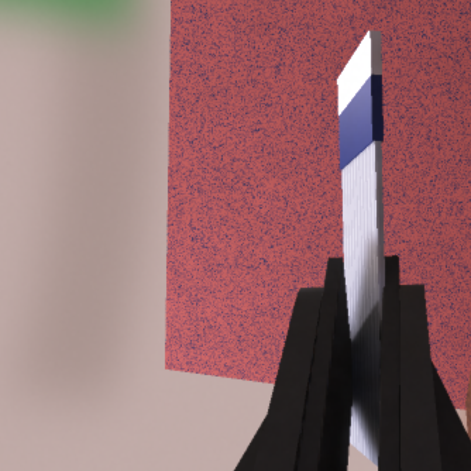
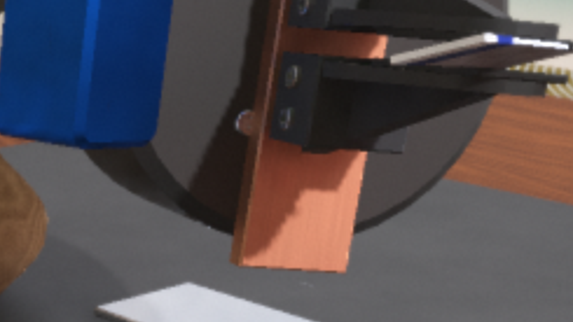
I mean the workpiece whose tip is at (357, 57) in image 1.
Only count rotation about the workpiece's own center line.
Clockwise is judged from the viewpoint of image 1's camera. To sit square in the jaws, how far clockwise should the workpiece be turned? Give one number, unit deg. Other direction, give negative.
-18.1
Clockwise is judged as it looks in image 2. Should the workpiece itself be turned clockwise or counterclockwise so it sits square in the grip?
Clockwise
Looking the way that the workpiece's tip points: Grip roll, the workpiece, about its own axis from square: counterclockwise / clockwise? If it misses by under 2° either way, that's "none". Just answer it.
Clockwise
